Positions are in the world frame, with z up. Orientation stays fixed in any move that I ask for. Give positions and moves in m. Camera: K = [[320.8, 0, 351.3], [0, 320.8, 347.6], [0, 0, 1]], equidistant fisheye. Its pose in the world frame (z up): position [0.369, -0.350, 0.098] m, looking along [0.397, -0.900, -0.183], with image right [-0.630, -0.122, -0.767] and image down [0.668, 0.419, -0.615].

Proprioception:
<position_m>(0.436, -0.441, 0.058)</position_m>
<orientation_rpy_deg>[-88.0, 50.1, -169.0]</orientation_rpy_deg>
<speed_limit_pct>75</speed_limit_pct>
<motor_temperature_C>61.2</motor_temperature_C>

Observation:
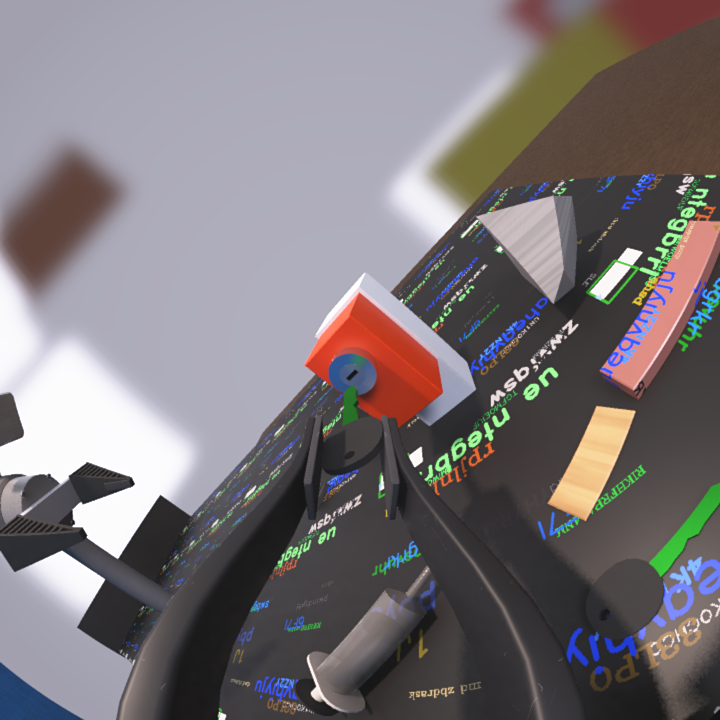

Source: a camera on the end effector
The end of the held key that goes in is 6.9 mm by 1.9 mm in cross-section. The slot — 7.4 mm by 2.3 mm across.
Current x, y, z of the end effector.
(0.436, -0.441, 0.058)
